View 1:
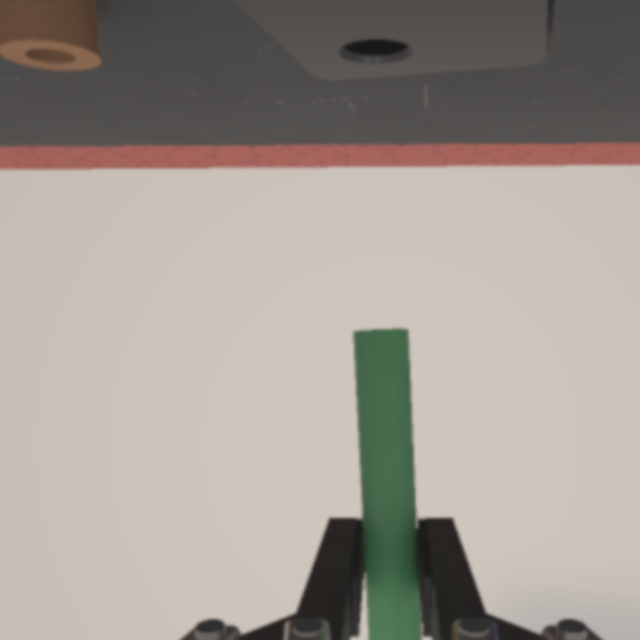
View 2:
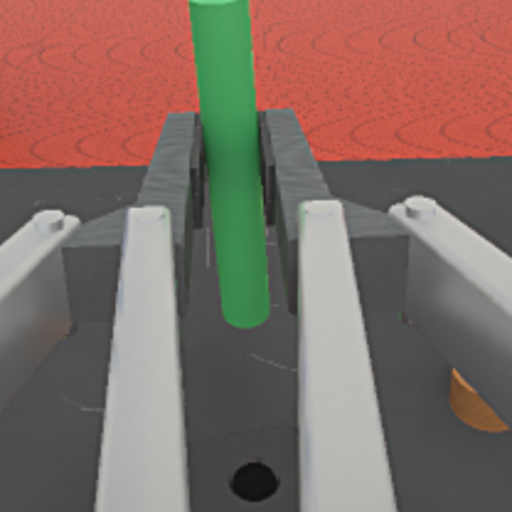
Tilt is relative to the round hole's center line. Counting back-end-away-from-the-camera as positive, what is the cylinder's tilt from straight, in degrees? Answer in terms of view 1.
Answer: -6 degrees

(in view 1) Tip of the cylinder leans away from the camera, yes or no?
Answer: Yes

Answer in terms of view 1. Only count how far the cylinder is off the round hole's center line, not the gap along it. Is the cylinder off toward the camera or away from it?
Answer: away

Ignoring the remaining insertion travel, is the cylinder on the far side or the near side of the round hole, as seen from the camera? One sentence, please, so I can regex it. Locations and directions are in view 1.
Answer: It is on the far side.

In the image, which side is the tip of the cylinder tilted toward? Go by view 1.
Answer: Left
